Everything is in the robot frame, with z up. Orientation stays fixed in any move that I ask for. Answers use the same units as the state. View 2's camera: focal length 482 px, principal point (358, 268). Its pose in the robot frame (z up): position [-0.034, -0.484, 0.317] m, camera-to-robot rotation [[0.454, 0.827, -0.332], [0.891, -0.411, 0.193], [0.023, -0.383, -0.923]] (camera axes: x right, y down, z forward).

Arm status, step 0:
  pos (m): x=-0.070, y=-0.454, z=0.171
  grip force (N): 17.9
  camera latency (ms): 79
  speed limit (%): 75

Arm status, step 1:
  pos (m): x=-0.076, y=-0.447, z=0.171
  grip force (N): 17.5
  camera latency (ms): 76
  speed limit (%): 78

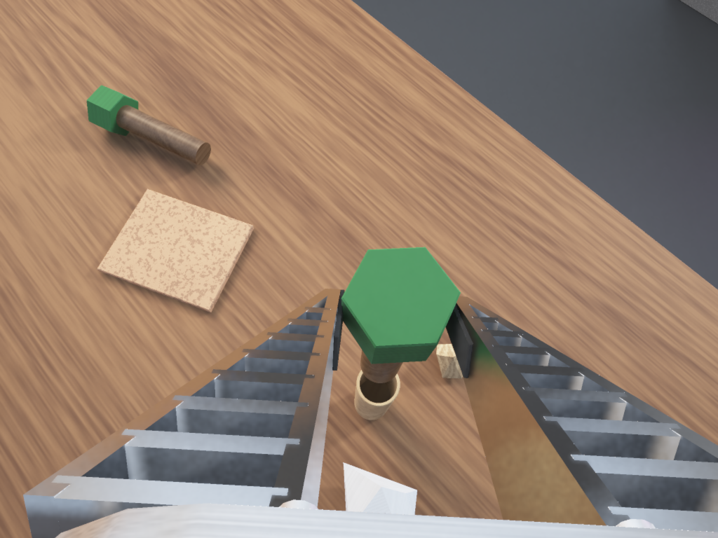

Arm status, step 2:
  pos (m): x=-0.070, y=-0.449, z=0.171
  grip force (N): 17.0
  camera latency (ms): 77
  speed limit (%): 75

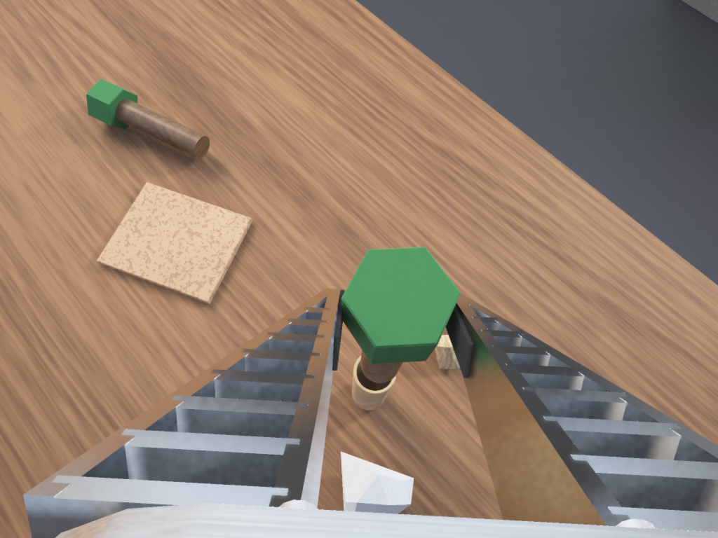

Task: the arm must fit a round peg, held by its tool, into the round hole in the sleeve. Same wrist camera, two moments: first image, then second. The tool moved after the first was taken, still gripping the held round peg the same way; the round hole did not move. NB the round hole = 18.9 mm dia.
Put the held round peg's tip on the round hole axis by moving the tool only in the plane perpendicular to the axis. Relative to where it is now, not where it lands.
x=-0.001, y=-0.001, z=0.000
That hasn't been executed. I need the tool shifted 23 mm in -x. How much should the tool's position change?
x=-0.023, y=0.000, z=0.000
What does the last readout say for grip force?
17.0 N
